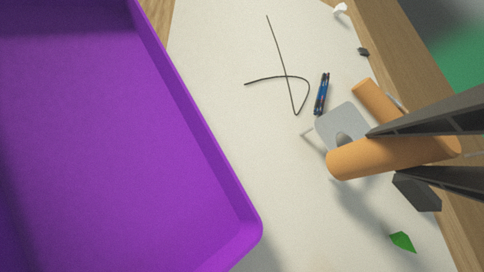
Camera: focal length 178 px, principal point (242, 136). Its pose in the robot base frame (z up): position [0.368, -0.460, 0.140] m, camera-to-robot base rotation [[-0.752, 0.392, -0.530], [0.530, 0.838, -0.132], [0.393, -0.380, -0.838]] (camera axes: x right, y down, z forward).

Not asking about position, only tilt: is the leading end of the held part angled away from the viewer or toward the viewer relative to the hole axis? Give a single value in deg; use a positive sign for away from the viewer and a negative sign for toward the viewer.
-1.6
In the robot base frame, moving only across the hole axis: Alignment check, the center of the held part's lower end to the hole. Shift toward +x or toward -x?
-x
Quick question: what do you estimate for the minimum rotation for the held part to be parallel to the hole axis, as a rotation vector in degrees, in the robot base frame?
[0, 2, 0]
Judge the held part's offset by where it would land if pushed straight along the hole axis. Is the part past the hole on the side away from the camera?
No
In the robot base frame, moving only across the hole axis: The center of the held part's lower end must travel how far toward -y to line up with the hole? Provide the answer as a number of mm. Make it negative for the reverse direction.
+4.5
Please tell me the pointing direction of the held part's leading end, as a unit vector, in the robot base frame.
[0.03, 0.00, -1.00]
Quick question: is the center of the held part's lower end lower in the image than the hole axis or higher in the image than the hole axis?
Lower
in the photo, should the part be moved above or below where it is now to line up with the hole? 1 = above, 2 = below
1
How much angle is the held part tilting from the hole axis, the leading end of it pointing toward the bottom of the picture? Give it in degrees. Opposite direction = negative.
+0.4
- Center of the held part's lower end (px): (335, 165)
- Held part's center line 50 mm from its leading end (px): (396, 147)
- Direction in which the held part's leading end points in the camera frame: [-0.41, 0.39, 0.82]
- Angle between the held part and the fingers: 31.6°
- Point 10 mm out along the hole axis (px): (357, 143)
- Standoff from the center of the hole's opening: 0.5 mm
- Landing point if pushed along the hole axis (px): (335, 165)
